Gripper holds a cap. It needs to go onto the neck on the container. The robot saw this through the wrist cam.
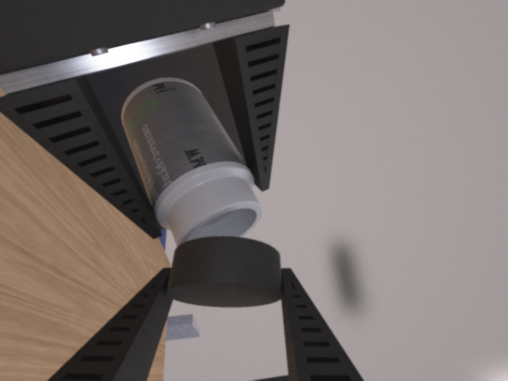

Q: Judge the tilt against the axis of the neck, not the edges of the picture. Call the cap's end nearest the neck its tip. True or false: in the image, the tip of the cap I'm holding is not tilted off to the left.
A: True

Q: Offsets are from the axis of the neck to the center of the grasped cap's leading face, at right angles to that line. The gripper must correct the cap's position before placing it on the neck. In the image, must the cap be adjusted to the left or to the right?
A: To the right

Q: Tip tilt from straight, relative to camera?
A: 5.5° away from the camera.

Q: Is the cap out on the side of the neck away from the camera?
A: Yes
